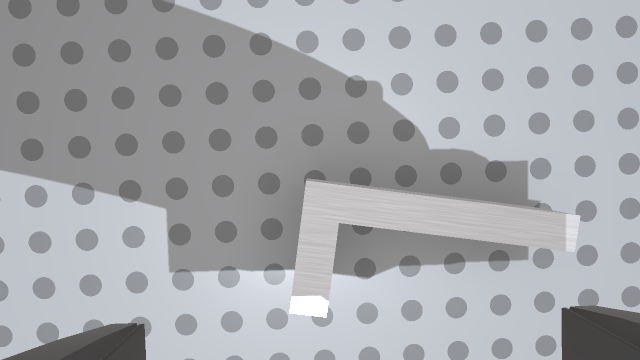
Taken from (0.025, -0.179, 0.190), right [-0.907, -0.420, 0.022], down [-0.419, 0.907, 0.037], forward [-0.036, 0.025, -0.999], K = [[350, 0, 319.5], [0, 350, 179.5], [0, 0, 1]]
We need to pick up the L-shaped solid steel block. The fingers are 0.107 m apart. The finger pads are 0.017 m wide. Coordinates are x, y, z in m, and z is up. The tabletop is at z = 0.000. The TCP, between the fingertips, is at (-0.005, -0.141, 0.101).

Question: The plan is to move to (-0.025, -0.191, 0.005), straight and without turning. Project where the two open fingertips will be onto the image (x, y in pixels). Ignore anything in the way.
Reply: (305, 188) and (506, 182)

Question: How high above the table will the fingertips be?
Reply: 0.005 m

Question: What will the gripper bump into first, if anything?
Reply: The L-shaped solid steel block

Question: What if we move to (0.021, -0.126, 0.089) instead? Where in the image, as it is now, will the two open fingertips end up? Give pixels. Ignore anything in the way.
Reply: (60, 346) and (429, 331)

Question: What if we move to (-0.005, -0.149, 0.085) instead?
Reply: (183, 303) and (533, 290)

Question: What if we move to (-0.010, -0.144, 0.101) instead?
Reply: (170, 354) and (583, 337)

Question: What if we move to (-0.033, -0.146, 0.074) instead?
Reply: (266, 331) and (580, 319)

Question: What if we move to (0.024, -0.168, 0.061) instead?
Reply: (155, 198) and (446, 189)

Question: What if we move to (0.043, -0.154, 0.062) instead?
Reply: (89, 212) and (384, 203)
